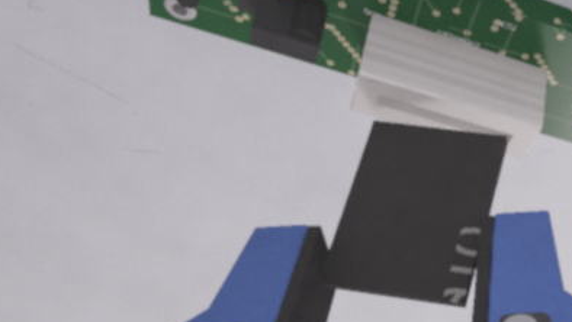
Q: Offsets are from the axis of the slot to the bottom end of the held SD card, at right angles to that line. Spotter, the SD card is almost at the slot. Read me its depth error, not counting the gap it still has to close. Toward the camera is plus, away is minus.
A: +1 mm
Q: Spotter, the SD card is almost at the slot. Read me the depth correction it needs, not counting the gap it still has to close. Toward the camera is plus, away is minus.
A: -1 mm
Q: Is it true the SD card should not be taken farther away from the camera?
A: No
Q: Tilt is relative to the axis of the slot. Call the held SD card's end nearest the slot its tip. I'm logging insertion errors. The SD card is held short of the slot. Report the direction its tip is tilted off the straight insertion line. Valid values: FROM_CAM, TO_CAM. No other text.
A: TO_CAM
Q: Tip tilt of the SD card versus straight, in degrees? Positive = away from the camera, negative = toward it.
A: -5°
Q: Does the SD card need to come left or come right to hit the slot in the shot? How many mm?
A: Right, 1 mm
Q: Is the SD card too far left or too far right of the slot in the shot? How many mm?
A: Left, 1 mm
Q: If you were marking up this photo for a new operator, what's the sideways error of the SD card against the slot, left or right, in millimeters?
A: Left, 1 mm
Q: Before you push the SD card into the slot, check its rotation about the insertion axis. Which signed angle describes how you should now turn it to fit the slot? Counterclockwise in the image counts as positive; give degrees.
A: -25°
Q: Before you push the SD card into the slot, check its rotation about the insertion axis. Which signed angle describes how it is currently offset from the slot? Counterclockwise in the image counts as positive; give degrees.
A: +25°
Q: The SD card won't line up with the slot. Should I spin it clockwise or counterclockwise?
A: Spin it 25° clockwise.
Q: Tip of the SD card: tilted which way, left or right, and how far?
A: 6° to the right
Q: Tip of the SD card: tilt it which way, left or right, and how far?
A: 6° to the left
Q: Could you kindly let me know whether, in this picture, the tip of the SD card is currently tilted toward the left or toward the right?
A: The tip is tilted toward the right.
